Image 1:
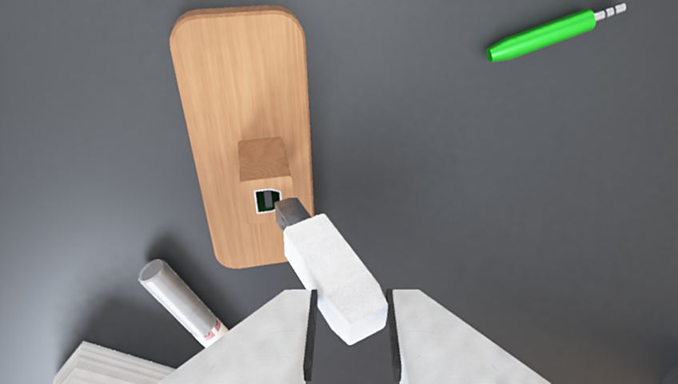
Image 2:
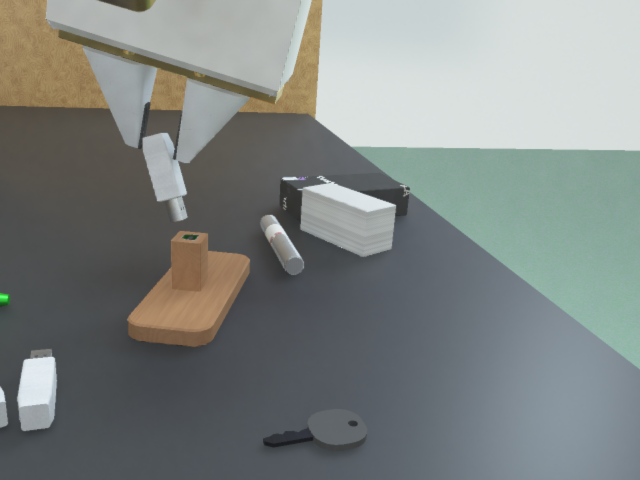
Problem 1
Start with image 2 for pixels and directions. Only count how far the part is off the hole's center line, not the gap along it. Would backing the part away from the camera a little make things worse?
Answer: No
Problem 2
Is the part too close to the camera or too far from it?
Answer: Too close
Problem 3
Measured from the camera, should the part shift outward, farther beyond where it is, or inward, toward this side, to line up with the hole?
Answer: Outward
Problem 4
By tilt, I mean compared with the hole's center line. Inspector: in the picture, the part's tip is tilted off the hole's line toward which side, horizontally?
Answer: Right
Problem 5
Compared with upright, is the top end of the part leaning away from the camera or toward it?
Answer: away
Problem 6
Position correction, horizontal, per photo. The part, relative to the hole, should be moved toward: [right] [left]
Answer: Right
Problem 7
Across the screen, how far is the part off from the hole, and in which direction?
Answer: 5.6 mm to the left
